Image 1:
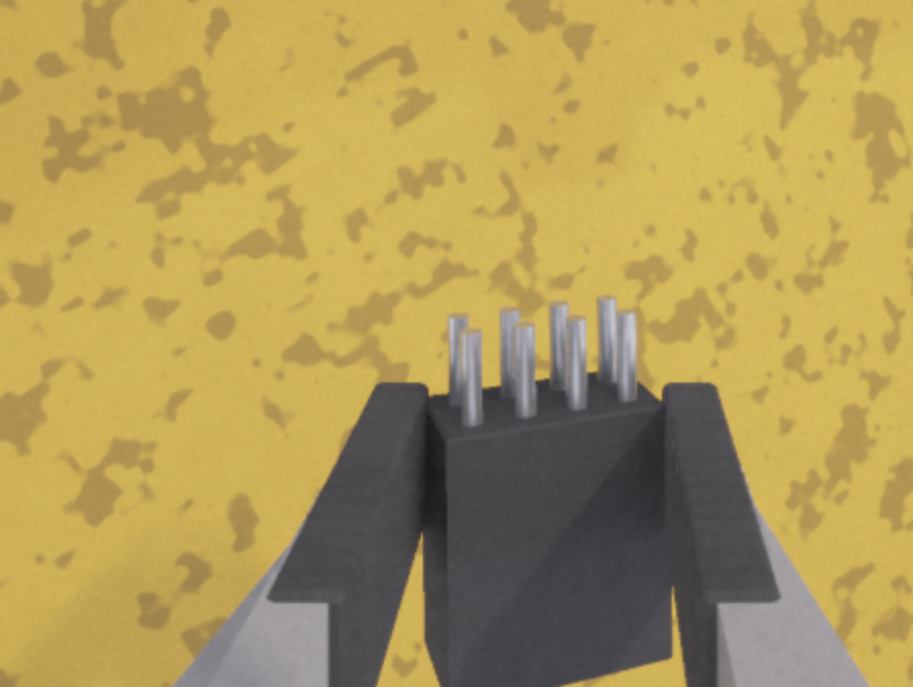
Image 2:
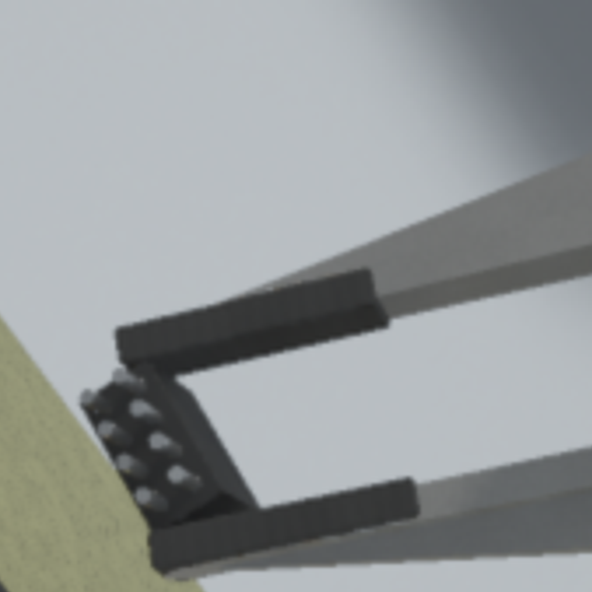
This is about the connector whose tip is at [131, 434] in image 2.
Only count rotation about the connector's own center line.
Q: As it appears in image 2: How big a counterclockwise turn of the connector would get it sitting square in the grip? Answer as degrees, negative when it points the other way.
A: -20.2
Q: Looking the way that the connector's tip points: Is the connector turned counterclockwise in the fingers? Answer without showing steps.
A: no
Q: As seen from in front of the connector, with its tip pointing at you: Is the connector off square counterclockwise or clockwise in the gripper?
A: counterclockwise
